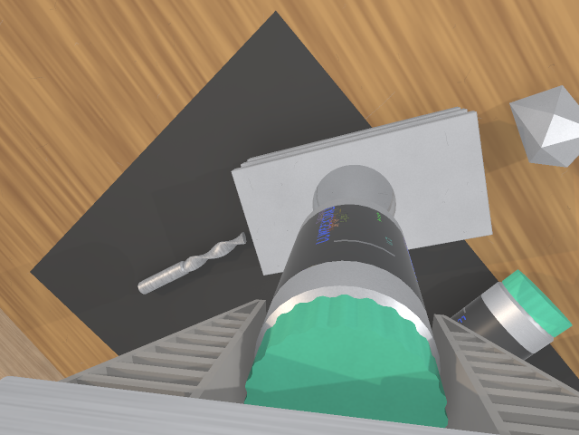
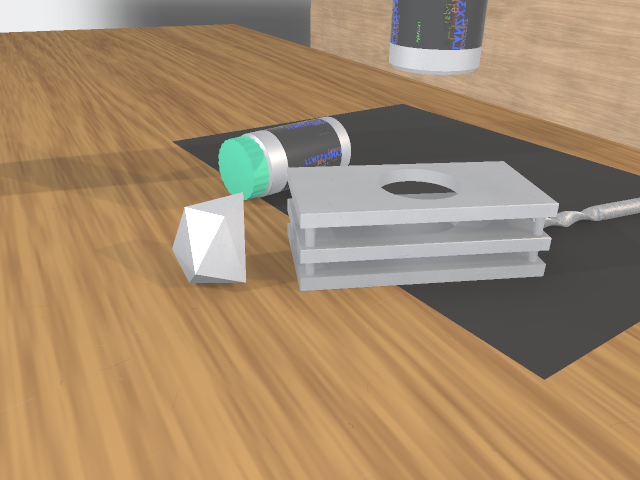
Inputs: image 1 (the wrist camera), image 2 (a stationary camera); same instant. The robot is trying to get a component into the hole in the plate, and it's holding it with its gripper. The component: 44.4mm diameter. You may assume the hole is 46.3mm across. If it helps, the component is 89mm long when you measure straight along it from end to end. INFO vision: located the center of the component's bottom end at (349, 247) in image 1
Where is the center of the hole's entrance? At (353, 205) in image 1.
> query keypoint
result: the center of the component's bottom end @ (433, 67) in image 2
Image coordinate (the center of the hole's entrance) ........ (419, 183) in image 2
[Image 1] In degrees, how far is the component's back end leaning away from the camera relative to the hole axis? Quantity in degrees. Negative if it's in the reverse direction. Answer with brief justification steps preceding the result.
If it were straight, the component would be seen about 23° from end-on
It's seen about 23° from end-on
Its back end leans 23 - 23 = 0°
Answer: 0
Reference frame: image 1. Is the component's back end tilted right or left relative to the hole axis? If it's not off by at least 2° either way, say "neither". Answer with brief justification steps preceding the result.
Leading end at (349, 247)
50 mm back along its center line: (346, 312)
If it were straight, that would be at (346, 312)
The difference has a component of 0.8 px right
At about 3.39 px/mm, that's 0.8 / 3.39 = 0.2 mm
Its back end leans asin(0.2 / 50) = 0° that way
Answer: neither
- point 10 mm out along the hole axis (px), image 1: (353, 211)
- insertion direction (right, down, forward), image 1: [0.15, -0.32, 0.94]
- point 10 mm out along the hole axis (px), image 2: (421, 165)
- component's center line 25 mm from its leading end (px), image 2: (438, 13)
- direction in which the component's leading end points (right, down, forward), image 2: [-0.02, 0.89, 0.45]
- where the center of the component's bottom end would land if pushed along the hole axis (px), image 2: (421, 183)
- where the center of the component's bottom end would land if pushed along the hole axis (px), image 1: (352, 204)
